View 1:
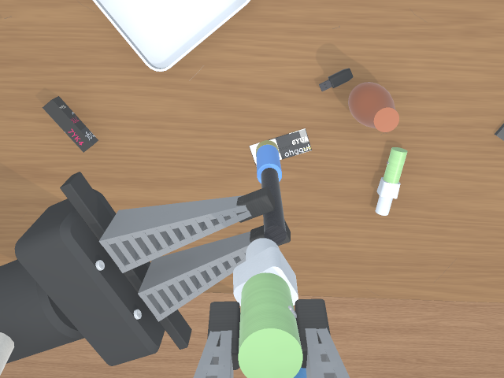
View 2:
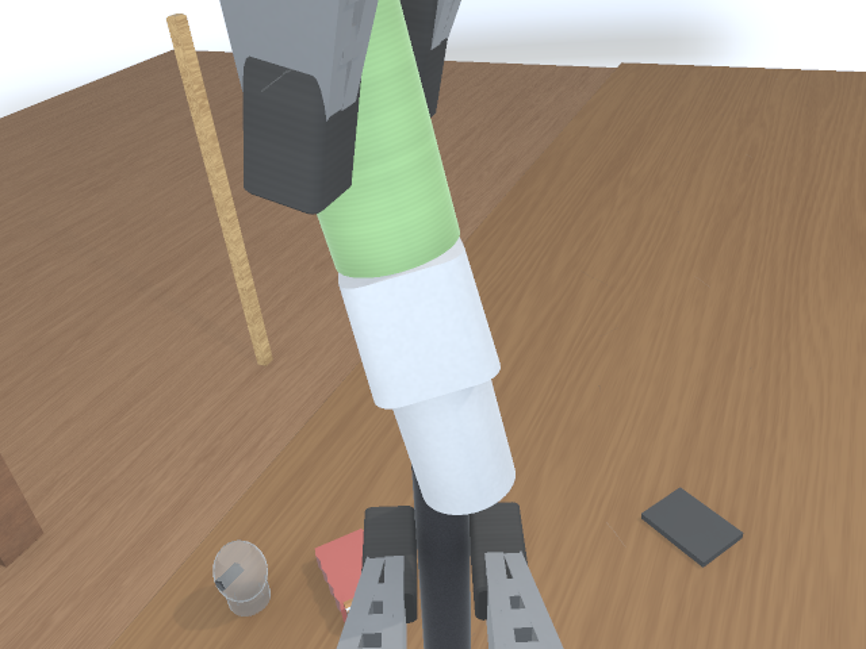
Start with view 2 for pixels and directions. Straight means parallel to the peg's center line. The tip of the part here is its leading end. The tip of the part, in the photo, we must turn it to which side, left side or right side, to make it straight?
left
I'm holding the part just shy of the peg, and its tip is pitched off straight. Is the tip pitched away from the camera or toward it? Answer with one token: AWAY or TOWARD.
TOWARD
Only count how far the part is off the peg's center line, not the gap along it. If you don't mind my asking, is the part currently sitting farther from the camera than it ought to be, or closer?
closer
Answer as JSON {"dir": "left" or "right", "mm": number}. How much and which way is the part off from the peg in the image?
{"dir": "right", "mm": 5}
